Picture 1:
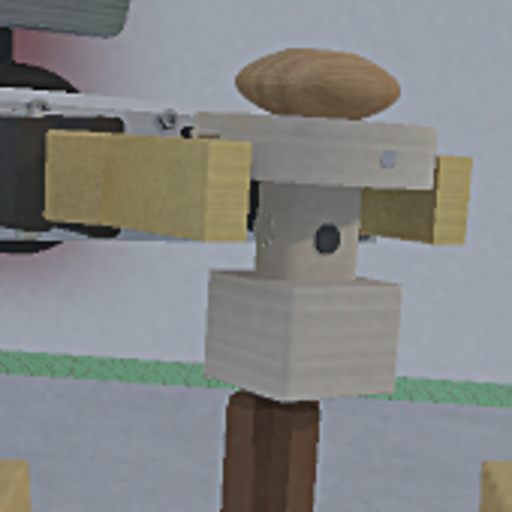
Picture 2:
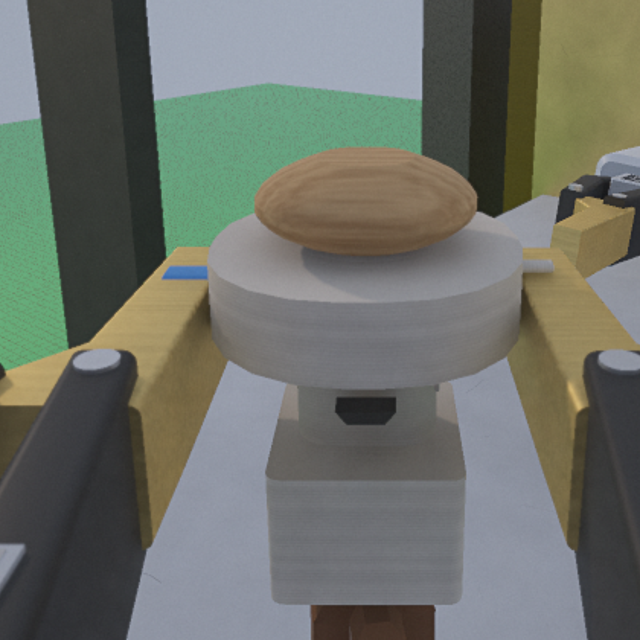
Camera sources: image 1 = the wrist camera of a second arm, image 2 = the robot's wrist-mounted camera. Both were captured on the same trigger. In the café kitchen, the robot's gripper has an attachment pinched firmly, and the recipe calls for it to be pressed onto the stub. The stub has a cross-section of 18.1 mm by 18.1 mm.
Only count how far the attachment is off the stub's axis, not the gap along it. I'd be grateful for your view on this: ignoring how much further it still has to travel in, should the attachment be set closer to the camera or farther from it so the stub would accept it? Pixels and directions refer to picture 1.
farther
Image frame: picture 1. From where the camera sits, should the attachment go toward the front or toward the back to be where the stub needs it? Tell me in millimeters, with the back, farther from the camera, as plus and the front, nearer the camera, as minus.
+4.9 mm
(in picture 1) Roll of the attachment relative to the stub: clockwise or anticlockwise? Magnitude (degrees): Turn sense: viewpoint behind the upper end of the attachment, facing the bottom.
9° clockwise
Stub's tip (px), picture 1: (274, 392)
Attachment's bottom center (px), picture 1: (297, 384)
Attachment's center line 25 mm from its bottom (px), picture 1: (306, 253)
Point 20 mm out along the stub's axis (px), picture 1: (281, 290)
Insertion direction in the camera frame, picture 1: [-0.06, 0.98, 0.18]
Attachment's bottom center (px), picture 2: (368, 539)
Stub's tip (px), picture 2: (371, 586)
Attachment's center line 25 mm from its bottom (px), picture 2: (367, 397)
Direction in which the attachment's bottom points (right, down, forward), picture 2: [0.00, 0.96, 0.27]
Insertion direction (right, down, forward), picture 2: [0.00, 0.96, 0.27]
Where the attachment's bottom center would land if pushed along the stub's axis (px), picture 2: (368, 555)
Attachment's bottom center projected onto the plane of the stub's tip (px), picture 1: (296, 399)
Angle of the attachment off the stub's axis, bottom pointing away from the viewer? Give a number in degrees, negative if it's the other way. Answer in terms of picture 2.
0
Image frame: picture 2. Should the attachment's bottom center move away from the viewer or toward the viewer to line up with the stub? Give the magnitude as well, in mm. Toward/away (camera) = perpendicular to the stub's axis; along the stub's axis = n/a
6.5 mm toward
